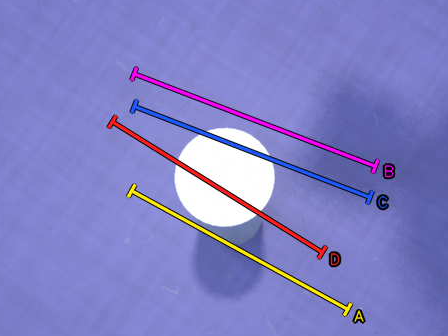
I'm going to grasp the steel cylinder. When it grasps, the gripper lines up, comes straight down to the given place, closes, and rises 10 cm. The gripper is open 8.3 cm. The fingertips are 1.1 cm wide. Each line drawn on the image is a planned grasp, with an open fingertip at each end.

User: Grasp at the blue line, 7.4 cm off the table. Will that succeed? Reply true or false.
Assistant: false
